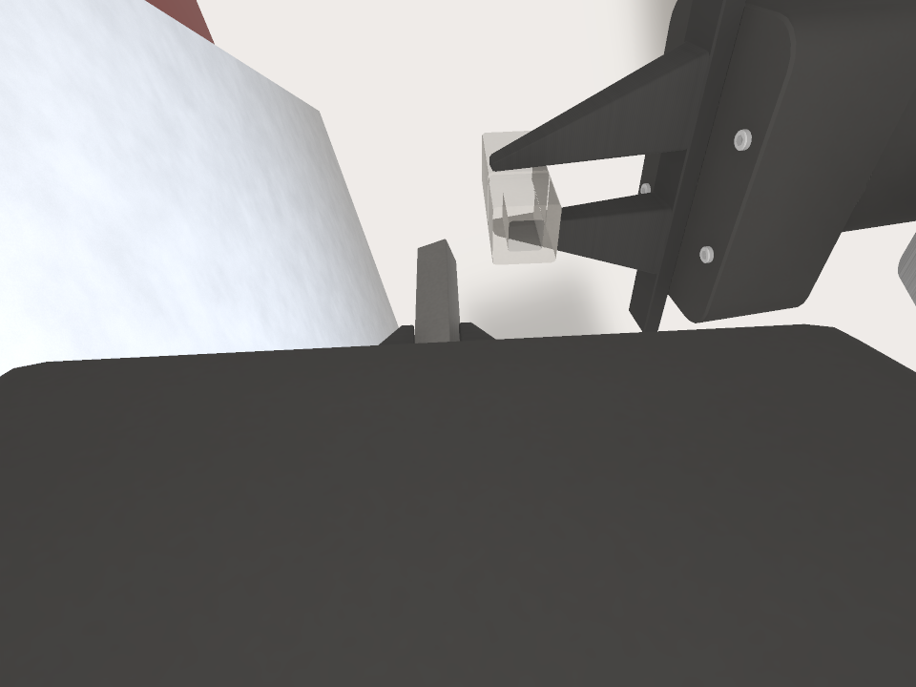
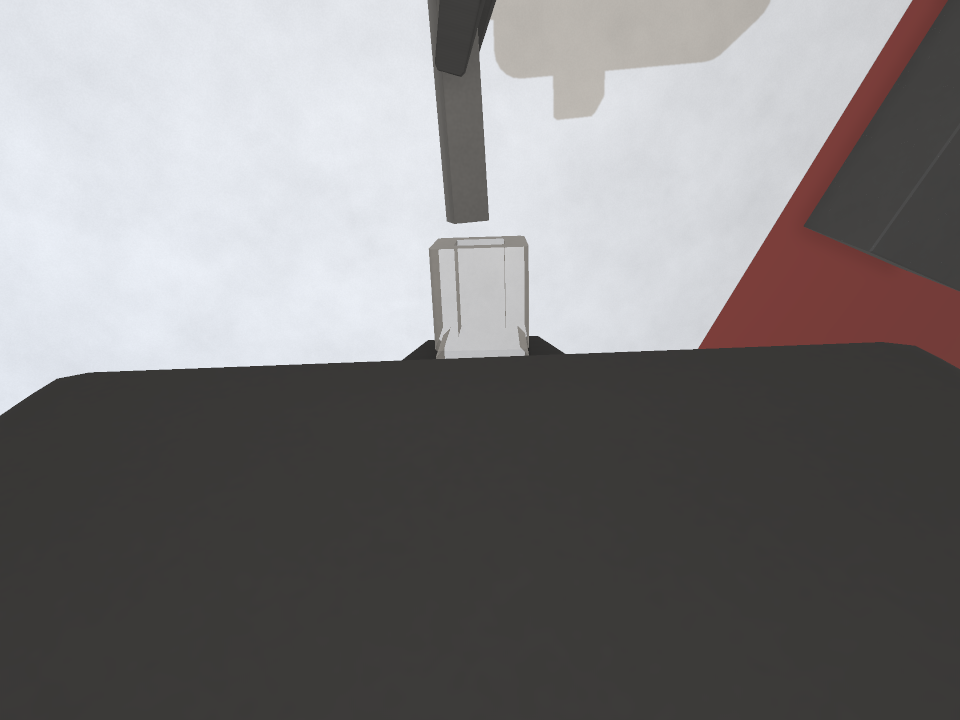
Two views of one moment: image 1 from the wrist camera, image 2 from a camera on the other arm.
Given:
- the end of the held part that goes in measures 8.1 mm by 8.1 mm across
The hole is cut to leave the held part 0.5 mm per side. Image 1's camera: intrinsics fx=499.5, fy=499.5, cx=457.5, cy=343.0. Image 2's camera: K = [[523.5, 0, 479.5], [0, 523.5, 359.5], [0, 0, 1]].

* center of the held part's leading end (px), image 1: (437, 255)
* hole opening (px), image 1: (525, 236)
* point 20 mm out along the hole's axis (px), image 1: (536, 280)
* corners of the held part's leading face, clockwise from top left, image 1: (416, 248), (445, 238), (456, 262), (428, 271)
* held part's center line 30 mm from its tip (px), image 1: (438, 333)
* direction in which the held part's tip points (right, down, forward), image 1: [-0.04, -0.70, 0.71]
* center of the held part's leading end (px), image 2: (467, 220)
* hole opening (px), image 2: (479, 242)
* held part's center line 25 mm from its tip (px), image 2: (458, 100)
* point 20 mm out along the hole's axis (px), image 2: (475, 125)
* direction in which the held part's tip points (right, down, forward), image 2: [0.07, 0.94, 0.35]
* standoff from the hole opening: 2 mm
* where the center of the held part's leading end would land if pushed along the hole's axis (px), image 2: (467, 230)
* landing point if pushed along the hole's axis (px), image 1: (437, 251)
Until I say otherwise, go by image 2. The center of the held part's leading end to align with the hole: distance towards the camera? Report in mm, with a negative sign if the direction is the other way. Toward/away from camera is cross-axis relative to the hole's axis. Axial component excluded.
24
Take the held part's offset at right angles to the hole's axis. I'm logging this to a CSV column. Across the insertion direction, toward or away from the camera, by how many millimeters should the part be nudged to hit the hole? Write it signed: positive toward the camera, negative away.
24
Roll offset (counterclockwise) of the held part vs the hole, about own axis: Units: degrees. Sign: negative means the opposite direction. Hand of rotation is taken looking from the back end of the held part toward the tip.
18
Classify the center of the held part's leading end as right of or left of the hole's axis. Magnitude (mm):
left, 2 mm
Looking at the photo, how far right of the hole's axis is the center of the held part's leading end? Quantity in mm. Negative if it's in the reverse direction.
-2
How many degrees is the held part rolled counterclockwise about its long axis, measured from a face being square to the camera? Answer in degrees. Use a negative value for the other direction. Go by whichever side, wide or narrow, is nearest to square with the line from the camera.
15
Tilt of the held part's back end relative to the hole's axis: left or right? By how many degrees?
left, 2°
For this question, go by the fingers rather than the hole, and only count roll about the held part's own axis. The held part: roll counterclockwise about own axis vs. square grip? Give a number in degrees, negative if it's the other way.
20
